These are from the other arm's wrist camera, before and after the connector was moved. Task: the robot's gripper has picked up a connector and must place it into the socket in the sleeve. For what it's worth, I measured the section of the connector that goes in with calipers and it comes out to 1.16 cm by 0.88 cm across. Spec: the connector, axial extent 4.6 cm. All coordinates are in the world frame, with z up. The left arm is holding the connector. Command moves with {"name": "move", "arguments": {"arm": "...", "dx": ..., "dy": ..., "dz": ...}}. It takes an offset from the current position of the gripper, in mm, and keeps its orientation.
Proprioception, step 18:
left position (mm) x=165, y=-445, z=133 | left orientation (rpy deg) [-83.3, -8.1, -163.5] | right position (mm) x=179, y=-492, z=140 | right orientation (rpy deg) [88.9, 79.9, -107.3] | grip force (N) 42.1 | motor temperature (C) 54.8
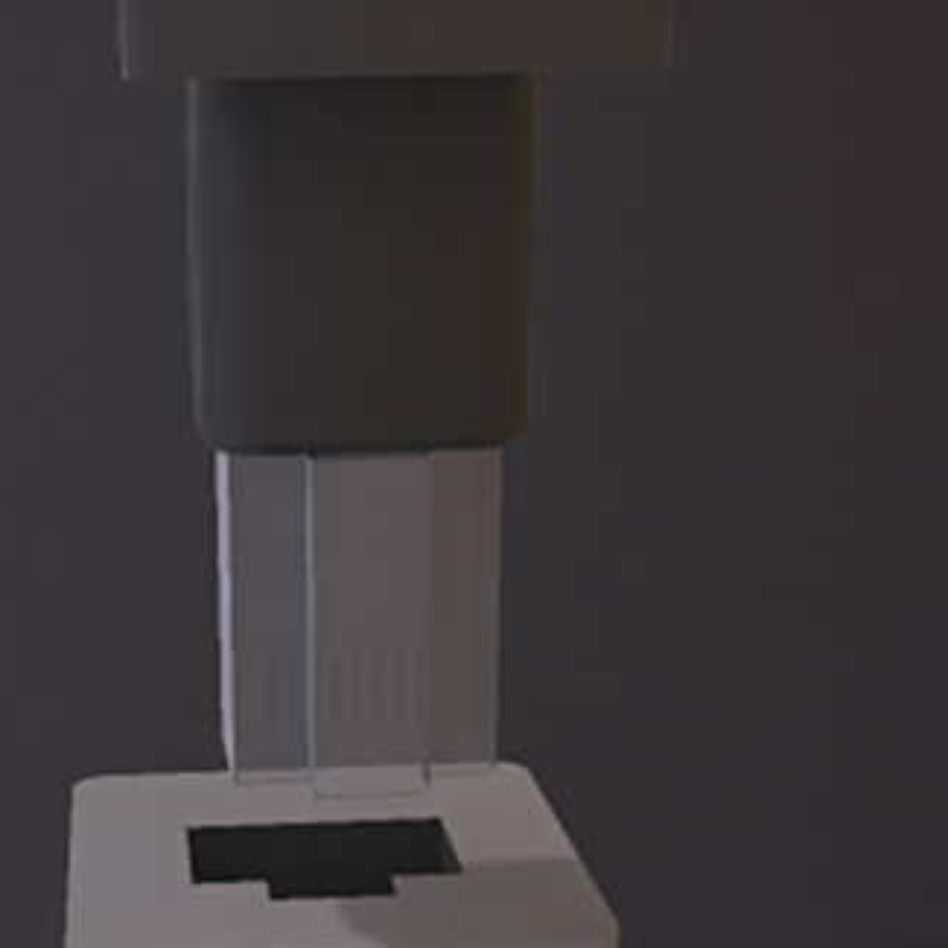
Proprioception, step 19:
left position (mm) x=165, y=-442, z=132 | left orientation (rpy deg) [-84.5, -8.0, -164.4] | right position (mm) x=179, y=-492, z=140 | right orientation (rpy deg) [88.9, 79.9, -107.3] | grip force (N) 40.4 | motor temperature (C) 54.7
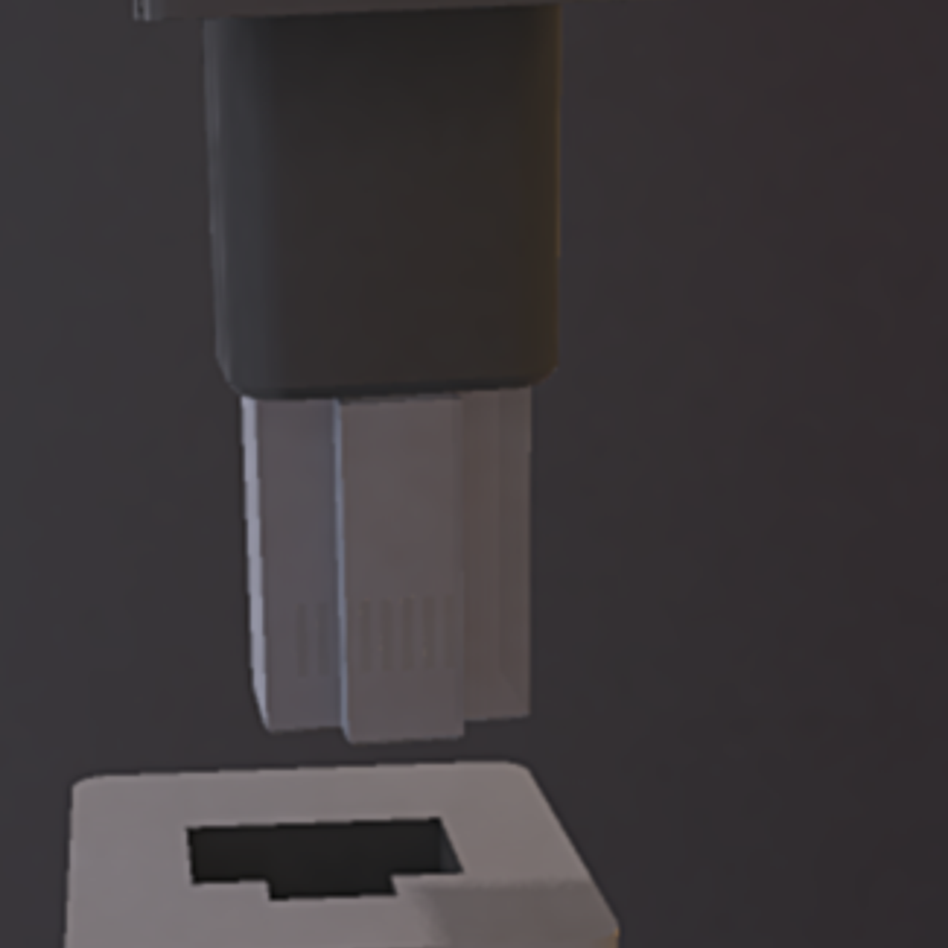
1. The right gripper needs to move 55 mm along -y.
{"name": "move", "arguments": {"arm": "right", "dx": 0, "dy": -55, "dz": 0}}
